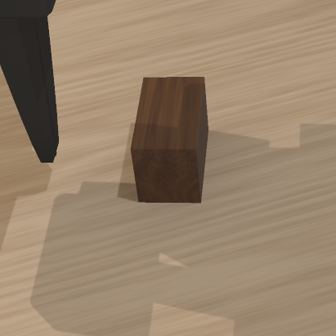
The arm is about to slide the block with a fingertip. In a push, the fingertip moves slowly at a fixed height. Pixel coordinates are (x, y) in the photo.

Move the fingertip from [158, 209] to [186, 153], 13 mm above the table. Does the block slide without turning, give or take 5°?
No.
